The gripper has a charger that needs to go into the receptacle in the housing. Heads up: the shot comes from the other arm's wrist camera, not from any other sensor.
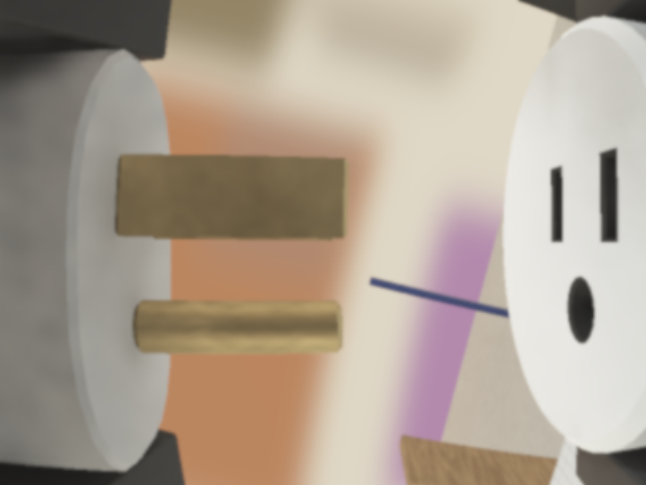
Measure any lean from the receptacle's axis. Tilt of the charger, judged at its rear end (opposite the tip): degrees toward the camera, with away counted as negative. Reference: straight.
4.5°

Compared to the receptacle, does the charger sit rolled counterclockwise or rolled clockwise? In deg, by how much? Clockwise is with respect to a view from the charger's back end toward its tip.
counterclockwise, 0.6°

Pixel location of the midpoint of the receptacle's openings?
[580, 251]

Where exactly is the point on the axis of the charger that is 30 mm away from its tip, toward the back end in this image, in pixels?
[30, 258]

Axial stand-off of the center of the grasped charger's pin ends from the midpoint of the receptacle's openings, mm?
23.4 mm

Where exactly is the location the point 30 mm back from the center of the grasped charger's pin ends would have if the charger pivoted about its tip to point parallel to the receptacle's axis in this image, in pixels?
[40, 260]

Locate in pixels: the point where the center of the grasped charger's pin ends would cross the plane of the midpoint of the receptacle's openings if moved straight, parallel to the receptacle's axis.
[581, 259]
